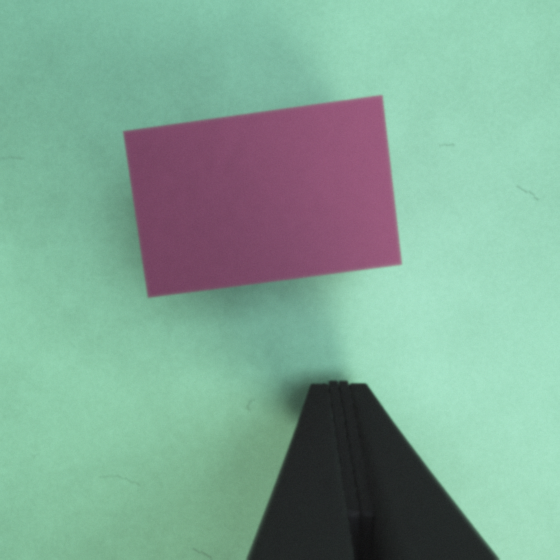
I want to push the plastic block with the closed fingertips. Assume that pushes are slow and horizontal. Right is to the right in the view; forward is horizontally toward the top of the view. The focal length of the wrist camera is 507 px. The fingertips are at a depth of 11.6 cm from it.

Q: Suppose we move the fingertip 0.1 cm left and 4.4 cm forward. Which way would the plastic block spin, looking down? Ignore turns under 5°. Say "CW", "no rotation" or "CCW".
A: CCW
